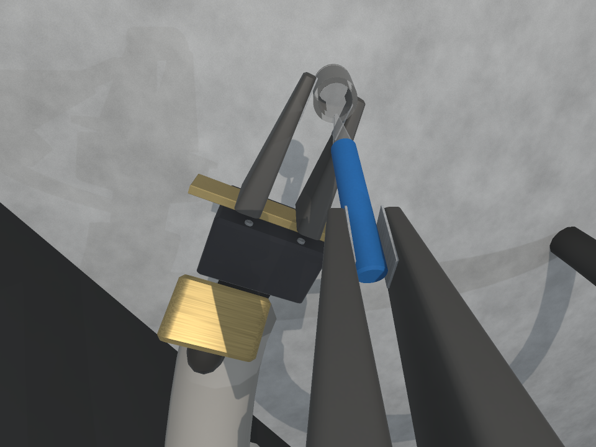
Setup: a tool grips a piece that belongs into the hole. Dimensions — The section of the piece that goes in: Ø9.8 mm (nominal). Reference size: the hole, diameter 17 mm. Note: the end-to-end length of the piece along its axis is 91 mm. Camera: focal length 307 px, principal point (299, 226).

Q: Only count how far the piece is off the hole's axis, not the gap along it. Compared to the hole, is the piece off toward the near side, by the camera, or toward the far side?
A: Toward the far side, 7 mm.
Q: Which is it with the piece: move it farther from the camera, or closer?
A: Move it closer to the camera, 7 mm.
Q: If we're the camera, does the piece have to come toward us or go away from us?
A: toward us
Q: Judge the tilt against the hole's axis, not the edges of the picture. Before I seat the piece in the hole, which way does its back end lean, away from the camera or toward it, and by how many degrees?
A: Away from the camera, by 15 degrees.
